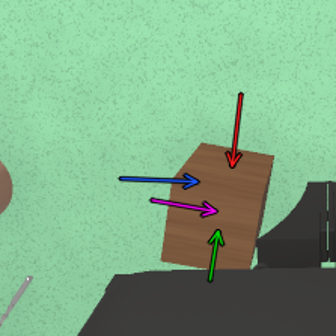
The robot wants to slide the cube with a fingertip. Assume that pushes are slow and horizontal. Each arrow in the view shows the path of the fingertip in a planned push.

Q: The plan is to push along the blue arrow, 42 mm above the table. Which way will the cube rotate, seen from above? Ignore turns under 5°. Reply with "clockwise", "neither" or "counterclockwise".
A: clockwise
